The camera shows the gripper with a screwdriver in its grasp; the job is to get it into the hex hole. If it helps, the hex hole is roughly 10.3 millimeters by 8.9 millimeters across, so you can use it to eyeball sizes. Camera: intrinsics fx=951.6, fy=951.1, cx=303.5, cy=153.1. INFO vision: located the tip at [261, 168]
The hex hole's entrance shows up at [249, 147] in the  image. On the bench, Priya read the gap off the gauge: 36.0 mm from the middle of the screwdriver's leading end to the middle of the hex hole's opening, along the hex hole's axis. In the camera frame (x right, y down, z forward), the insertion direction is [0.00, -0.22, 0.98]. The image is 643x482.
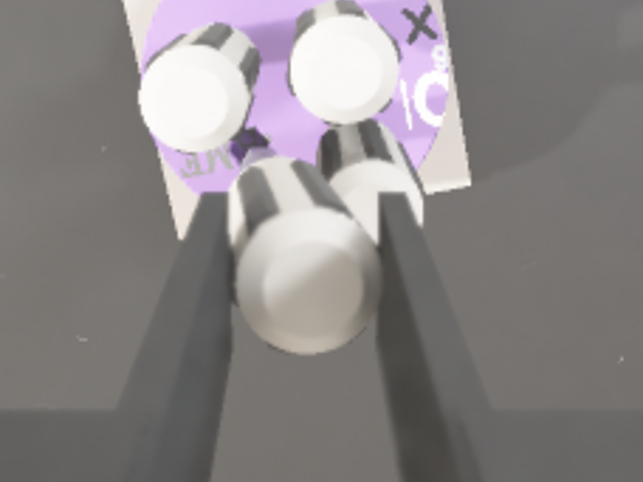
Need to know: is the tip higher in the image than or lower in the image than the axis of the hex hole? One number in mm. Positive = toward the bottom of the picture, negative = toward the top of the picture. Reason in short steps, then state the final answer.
Tip at [261, 168], hex hole at [249, 147]
Gap along the axis ≈ 36.0 mm
Pushed straight in, it lands at [268, 134]
Its miss has a component of 13.6 px toward the top of the picture
Scale that way ≈ 3.99 px/mm
Offset = 13.6 / 3.99 = 3.4 mm
Answer: -3.4

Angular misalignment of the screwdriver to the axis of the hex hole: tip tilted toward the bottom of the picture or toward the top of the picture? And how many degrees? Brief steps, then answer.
Tip at [261, 168]
50 mm back along its center line: [283, 219]
If it were straight, that would be at [247, 242]
The difference has a component of 22.4 px toward the top of the picture
At about 6.12 px/mm, that's 22.4 / 6.12 = 3.7 mm
Its tail end leans asin(3.7 / 50) = 4° that way, so its tip points toward the bottom of the picture
Answer: 4° down

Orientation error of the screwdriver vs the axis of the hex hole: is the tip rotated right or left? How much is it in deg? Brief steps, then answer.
Tip at [261, 168]
50 mm back along its center line: [283, 219]
If it were straight, that would be at [247, 242]
The difference has a component of 36.1 px right
At about 6.39 px/mm, that's 36.1 / 6.39 = 5.6 mm
Its tail end leans asin(5.6 / 50) = 6° that way, so its tip points left
Answer: 6° left

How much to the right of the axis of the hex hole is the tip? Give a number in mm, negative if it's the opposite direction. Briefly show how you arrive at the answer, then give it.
Tip at [261, 168], hex hole at [249, 147]
Gap along the axis ≈ 36.0 mm
Pushed straight in, it lands at [268, 134]
Its miss has a component of 18.5 px right
Scale that way ≈ 4.08 px/mm
Offset = 18.5 / 4.08 = 4.5 mm
Answer: 4.5

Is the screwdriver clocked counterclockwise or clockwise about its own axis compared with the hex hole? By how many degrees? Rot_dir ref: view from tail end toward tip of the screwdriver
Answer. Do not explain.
11° clockwise

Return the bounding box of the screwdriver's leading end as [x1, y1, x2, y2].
[242, 150, 280, 185]

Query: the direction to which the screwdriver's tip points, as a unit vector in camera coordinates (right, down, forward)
[-0.11, -0.14, 0.98]

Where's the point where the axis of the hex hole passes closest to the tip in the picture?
[239, 184]
